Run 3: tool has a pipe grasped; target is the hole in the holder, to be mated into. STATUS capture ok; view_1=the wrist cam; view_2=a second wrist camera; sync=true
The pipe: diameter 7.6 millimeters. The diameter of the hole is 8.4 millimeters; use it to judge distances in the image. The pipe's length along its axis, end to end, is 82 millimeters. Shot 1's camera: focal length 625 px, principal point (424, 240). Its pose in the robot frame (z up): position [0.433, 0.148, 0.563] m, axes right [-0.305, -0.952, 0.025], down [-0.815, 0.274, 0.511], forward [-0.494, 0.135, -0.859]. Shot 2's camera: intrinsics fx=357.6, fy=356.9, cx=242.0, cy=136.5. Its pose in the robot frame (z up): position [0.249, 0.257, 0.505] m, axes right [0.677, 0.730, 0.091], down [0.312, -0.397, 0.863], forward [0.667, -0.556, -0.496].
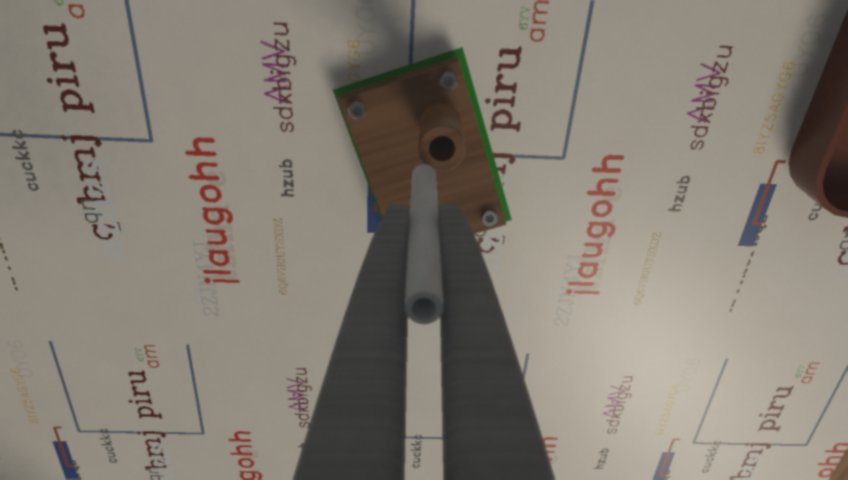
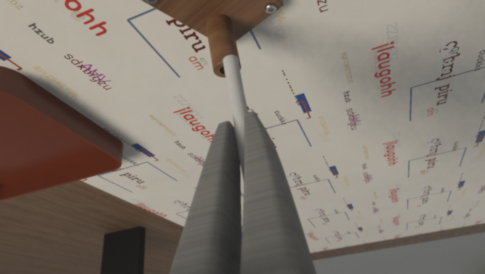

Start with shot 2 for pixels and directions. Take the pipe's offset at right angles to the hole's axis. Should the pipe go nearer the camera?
No

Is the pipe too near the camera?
Yes
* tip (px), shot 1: (424, 175)
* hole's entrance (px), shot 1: (442, 148)
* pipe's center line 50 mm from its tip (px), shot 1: (424, 240)
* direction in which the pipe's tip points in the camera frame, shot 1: [0.00, -0.41, 0.91]
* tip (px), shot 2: (230, 59)
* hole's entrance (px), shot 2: (227, 69)
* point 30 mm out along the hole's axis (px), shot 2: (236, 119)
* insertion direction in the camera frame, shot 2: [-0.17, -0.89, 0.42]
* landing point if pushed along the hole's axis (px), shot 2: (229, 57)
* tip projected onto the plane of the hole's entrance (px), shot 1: (424, 174)

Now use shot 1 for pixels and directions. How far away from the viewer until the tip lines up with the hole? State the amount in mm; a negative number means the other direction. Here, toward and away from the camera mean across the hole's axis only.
-8.3

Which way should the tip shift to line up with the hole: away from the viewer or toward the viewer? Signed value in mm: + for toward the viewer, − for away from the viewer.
8.3

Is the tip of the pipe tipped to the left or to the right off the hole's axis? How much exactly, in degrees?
left, 0.6°
